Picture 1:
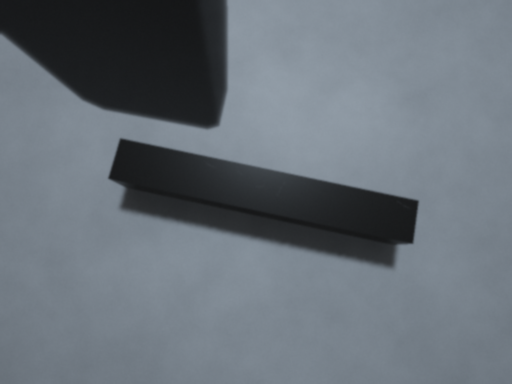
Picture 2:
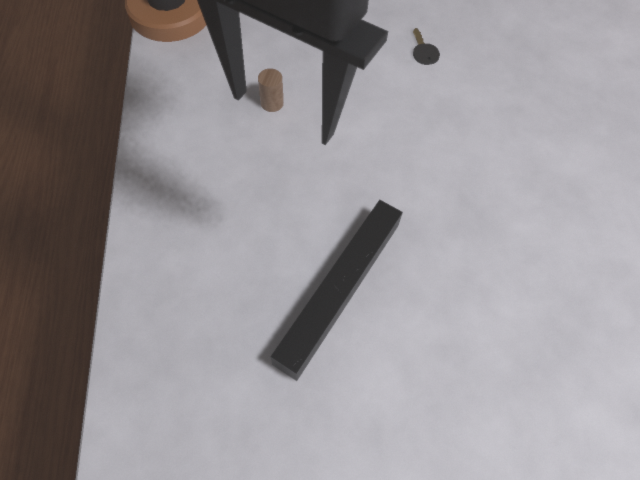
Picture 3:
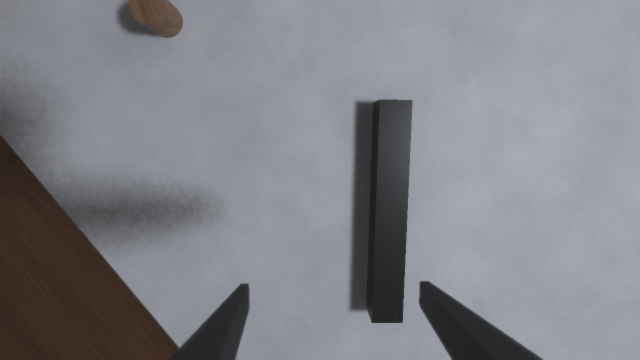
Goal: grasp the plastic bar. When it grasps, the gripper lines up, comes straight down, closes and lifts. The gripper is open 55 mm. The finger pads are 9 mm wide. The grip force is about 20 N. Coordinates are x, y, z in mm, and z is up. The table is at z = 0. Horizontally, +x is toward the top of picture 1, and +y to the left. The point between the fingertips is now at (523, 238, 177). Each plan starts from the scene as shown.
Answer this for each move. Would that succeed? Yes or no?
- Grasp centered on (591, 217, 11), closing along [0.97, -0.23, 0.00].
No
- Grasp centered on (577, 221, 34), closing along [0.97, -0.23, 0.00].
No
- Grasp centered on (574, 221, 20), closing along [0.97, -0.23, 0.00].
Yes
